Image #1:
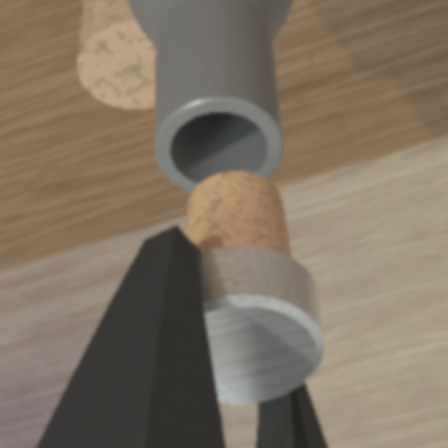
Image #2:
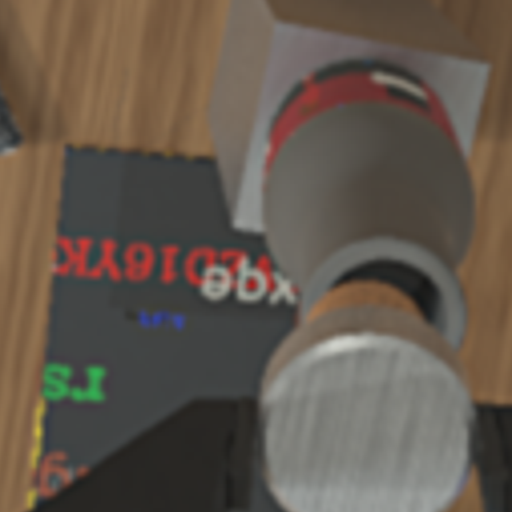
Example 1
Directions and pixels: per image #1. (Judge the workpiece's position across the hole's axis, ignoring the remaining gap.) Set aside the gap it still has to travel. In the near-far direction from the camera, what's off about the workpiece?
It's too near the camera.
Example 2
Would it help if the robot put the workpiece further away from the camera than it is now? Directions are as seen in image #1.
Yes
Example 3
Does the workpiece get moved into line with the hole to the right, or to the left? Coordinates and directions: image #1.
left
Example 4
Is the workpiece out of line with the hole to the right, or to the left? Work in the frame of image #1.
right
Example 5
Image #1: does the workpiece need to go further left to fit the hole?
yes
